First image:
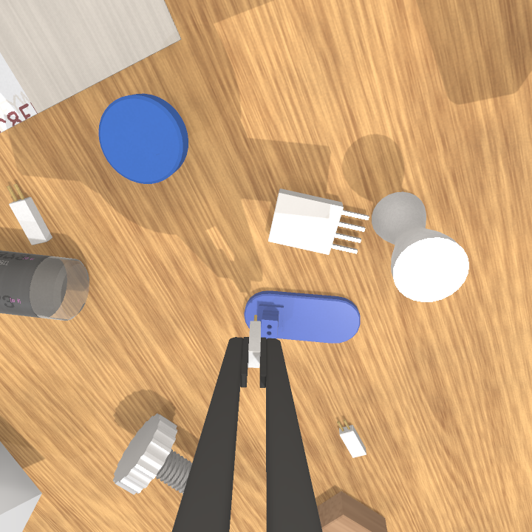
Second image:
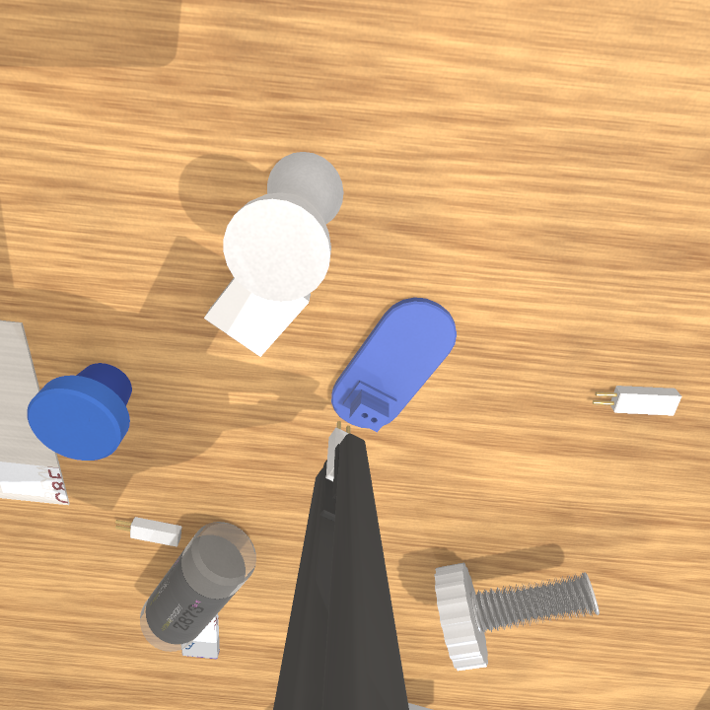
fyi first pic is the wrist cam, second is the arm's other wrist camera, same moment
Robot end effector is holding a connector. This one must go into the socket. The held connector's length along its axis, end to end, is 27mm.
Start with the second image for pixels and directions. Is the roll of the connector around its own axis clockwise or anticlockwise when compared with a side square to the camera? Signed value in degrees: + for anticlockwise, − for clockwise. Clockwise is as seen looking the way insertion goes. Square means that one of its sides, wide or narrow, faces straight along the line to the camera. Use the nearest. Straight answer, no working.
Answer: -29.1
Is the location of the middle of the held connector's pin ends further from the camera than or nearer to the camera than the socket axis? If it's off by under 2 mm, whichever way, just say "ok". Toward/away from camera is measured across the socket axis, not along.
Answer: further
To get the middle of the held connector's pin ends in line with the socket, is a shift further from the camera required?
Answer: no
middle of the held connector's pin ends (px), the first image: (255, 319)
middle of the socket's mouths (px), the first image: (269, 330)
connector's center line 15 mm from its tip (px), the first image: (254, 340)
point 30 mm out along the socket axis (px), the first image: (262, 377)
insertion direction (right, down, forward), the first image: [0.09, -0.45, 0.89]
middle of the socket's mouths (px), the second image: (369, 418)
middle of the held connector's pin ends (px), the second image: (343, 424)
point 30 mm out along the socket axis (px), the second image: (367, 486)
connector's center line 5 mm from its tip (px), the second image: (343, 433)
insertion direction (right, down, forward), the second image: [0.04, -0.53, 0.85]
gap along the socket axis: 1 mm
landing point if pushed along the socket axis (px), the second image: (344, 422)
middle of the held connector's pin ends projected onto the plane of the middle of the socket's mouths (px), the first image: (255, 317)
